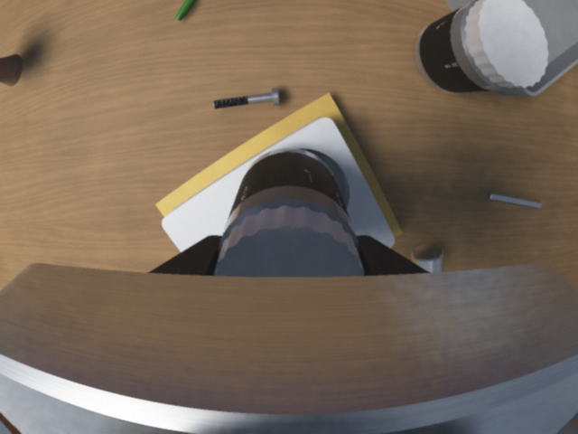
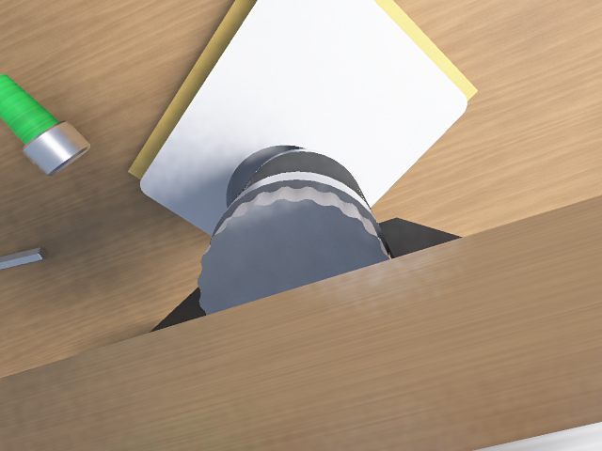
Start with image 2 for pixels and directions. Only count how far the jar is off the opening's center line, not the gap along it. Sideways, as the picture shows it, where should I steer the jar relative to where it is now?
Further left
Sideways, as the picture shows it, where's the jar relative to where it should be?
Too far right
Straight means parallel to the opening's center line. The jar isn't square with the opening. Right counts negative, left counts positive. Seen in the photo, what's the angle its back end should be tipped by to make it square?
-3°
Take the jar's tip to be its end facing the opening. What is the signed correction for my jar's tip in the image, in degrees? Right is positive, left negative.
-3°
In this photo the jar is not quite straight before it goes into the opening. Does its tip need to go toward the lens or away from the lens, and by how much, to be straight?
Toward the lens, 9°
